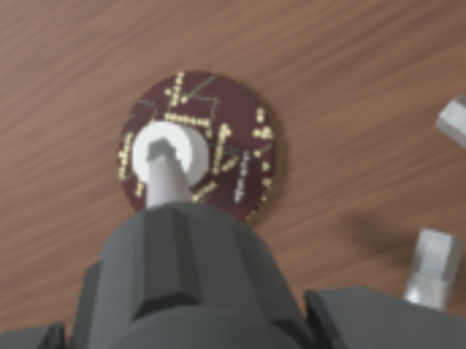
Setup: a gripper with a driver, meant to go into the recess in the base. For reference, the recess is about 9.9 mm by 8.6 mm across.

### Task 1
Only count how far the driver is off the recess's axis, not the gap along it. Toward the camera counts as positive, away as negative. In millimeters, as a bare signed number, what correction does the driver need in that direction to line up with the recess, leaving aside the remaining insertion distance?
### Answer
-8
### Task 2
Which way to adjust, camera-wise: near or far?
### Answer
Far.
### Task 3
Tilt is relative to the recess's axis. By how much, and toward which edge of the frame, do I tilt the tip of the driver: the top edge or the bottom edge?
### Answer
12° toward the bottom edge
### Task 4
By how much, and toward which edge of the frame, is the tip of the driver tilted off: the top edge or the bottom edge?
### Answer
12° toward the top edge
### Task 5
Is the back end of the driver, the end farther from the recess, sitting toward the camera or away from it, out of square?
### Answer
Toward the camera
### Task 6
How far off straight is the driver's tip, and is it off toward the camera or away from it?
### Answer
30°, away from the camera
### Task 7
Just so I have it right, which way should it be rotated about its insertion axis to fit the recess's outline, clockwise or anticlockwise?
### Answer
Clockwise
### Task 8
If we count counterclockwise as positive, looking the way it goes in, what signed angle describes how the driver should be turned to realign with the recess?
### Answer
-16°
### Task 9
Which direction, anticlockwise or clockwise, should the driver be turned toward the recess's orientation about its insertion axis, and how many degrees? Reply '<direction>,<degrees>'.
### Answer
clockwise,16
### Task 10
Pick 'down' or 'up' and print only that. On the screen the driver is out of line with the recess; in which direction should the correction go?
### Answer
up
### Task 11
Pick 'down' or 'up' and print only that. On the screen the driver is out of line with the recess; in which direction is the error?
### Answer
down
